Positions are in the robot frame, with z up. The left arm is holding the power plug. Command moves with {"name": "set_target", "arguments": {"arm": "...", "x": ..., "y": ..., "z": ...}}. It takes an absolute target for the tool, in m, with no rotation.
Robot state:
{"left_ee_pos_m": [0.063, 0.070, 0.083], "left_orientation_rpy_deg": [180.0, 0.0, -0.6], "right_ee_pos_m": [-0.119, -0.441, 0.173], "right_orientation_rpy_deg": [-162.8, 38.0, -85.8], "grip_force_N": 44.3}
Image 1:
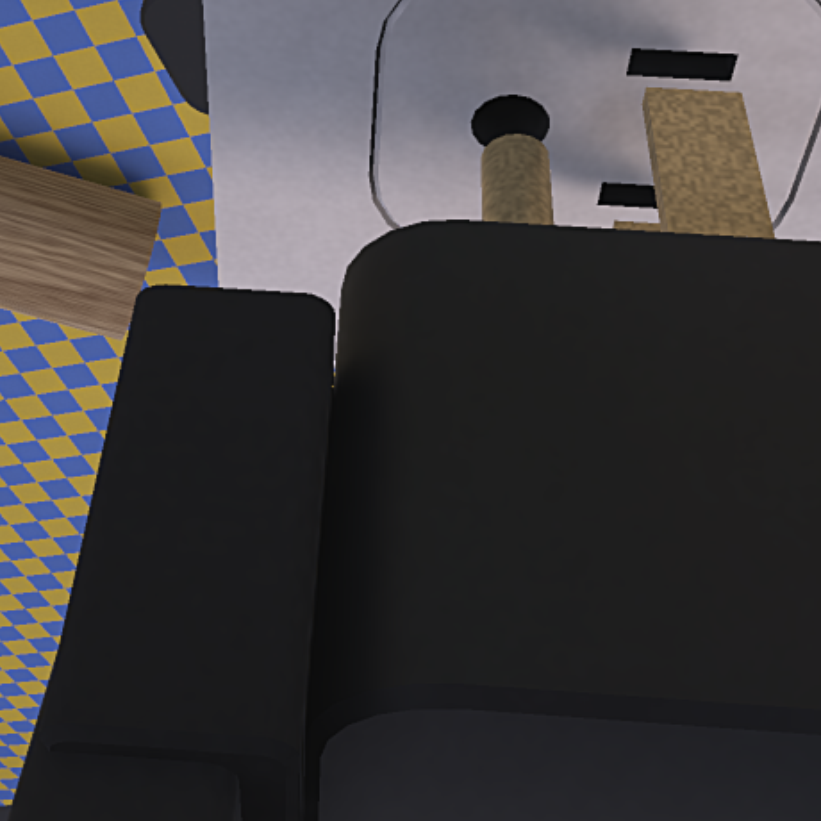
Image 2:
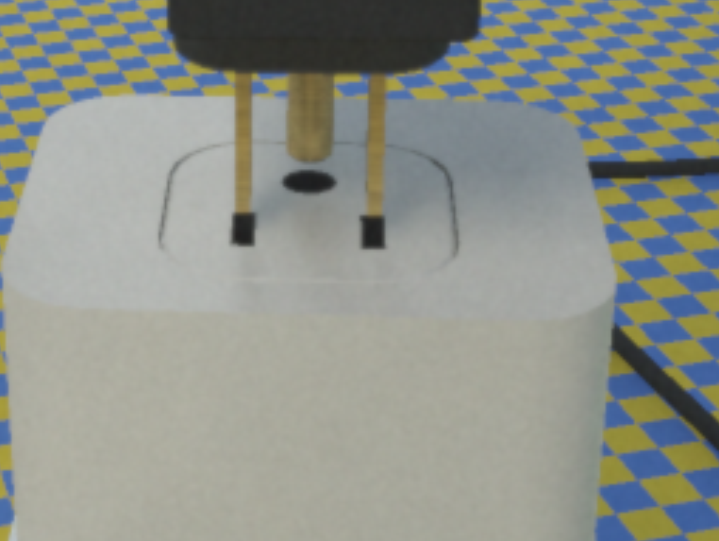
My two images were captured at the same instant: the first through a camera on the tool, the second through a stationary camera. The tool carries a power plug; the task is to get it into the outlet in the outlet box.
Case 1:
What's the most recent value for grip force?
44.3 N
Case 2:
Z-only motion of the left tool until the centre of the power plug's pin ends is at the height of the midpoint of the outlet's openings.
{"name": "set_target", "arguments": {"arm": "left", "x": 0.063, "y": 0.070, "z": 0.080}}
